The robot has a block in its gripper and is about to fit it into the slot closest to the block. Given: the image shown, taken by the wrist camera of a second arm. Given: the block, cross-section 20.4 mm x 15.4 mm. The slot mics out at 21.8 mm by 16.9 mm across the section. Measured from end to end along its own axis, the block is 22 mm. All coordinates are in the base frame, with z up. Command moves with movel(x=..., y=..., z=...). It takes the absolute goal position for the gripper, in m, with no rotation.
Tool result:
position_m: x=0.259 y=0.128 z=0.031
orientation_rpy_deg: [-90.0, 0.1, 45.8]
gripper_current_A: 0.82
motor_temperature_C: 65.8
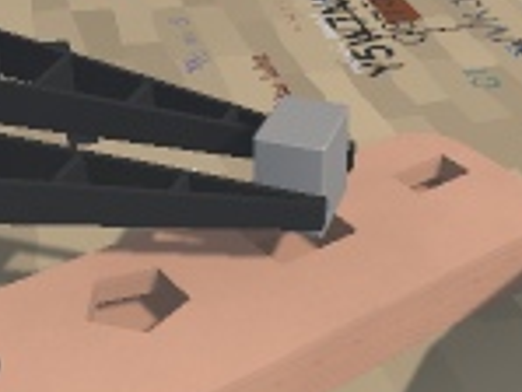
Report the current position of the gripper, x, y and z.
x=0.259 y=0.128 z=0.031

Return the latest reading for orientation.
[-90.0, 0.1, 45.8]
